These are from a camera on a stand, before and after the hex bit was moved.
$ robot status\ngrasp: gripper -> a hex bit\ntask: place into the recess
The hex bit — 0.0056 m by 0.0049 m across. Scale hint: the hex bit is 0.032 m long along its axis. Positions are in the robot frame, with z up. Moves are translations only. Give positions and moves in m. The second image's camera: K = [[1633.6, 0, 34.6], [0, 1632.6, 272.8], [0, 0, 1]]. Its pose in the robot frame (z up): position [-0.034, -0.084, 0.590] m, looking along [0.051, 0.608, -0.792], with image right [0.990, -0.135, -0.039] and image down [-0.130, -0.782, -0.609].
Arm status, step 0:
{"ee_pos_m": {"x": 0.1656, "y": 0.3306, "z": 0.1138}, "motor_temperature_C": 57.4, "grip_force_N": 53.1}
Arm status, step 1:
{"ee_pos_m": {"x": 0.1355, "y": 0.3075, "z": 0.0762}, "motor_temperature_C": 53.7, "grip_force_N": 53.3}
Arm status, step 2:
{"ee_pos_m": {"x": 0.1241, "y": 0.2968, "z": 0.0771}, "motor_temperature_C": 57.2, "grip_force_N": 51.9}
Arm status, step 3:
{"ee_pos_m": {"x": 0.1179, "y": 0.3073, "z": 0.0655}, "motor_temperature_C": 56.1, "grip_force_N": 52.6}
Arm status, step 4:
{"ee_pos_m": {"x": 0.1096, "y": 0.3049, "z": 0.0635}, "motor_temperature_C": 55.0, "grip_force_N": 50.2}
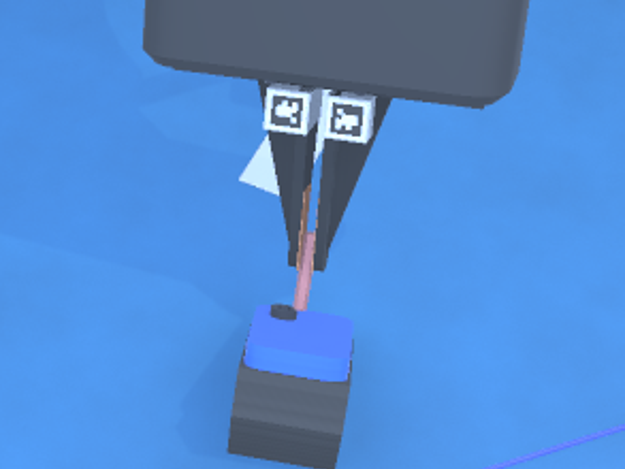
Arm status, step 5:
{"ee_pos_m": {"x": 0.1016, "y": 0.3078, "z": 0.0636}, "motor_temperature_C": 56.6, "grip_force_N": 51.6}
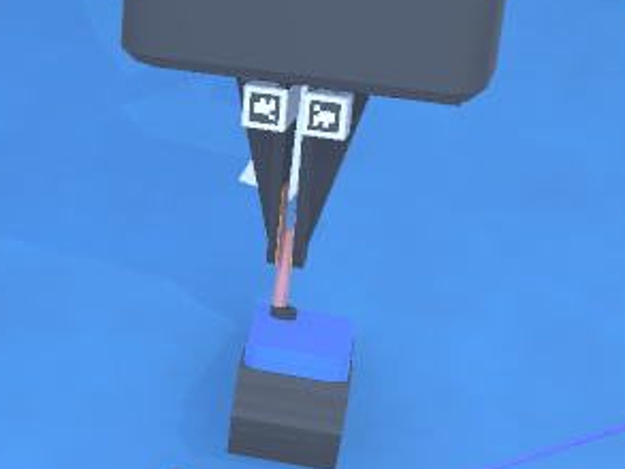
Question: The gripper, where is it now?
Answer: {"x": 0.1016, "y": 0.3078, "z": 0.0636}
